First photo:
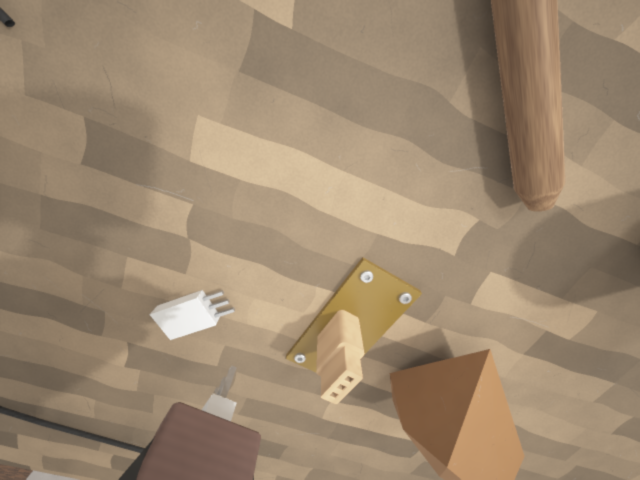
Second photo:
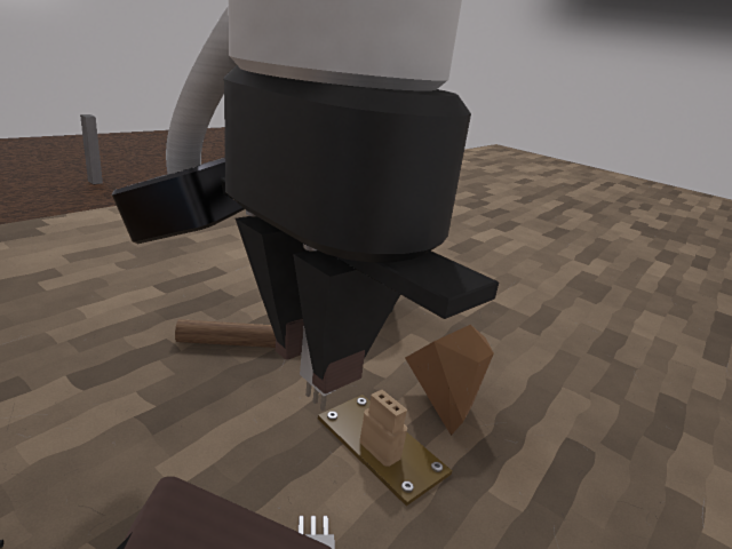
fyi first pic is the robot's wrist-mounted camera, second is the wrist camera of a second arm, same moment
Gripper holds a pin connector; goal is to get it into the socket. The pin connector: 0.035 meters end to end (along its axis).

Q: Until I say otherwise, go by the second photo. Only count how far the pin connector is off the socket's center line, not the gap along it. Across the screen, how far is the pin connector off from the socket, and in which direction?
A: 32.3 mm to the left
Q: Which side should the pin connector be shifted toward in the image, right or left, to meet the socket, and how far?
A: Right, 32.3 mm
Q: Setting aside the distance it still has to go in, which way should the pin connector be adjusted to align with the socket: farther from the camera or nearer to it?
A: Farther
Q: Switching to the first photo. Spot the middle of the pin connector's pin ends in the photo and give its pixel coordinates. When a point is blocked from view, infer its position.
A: (225, 379)
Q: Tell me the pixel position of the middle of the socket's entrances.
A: (341, 387)
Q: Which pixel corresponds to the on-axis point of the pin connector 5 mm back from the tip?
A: (218, 396)
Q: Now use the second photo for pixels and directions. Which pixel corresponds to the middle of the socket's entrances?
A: (388, 402)
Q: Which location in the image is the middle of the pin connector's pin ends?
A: (315, 402)
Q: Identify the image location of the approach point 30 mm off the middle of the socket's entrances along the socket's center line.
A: (398, 350)
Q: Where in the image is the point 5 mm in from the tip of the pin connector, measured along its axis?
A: (316, 392)
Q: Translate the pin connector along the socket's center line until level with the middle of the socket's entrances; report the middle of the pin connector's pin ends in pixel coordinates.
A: (311, 432)
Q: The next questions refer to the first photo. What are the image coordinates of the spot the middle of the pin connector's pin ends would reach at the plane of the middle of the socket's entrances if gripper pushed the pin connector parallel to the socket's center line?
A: (241, 334)
